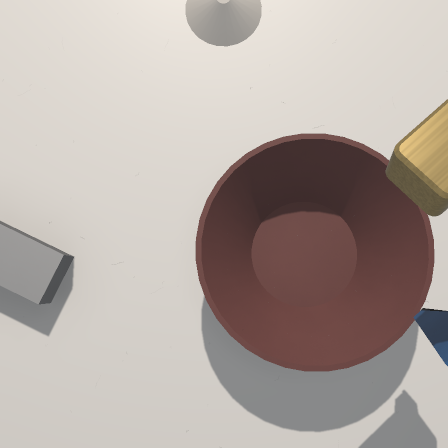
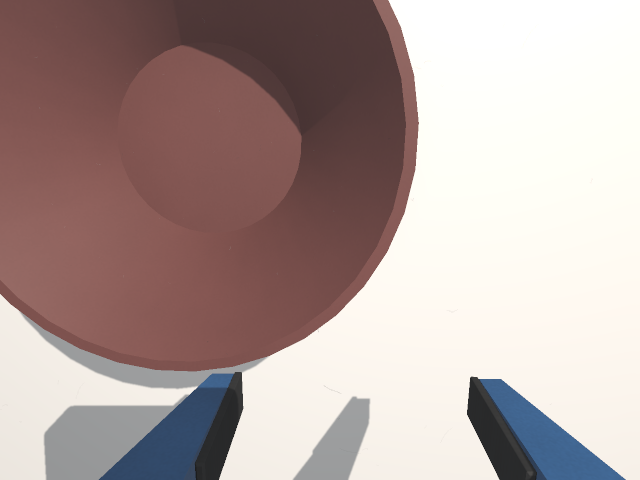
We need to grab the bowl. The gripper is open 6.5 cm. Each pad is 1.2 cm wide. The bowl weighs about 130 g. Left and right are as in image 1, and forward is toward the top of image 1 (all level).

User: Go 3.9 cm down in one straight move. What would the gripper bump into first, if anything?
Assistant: The bowl
